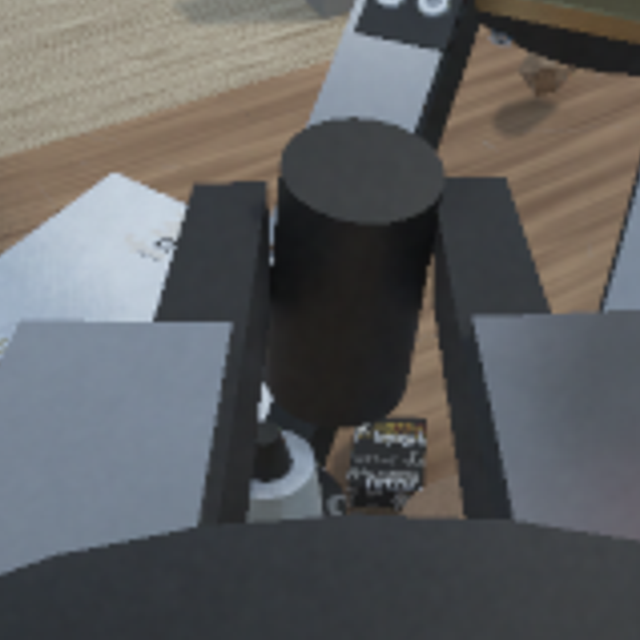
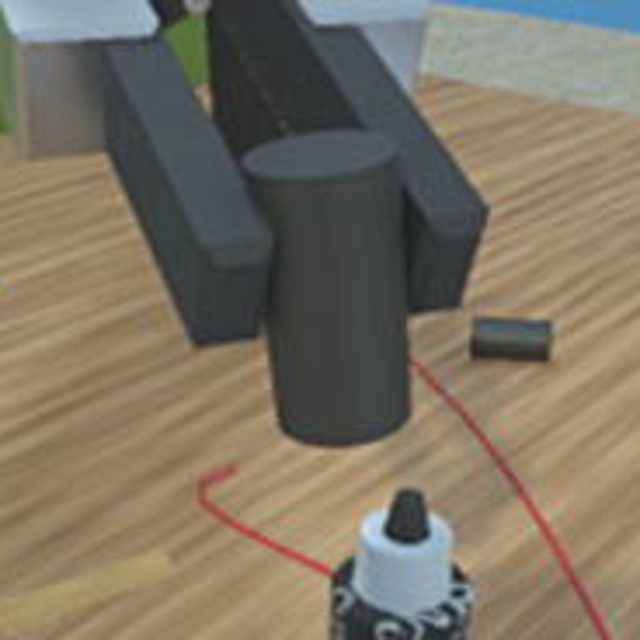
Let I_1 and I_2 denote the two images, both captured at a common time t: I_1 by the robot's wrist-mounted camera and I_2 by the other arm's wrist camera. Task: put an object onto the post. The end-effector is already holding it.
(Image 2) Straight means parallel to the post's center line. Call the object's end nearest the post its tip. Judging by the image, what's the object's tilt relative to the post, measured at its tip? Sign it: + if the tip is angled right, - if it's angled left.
7°

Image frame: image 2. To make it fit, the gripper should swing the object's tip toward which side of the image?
Left

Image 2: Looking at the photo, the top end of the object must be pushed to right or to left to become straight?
right

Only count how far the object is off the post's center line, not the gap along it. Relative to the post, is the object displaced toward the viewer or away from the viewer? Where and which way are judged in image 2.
Toward the viewer

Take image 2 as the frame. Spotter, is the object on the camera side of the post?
Yes

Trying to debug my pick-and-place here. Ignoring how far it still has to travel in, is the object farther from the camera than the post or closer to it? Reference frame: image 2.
Closer

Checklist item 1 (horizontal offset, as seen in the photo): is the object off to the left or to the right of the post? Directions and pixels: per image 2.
Left

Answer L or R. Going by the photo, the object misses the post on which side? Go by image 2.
L

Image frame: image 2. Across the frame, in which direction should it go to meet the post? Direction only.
right
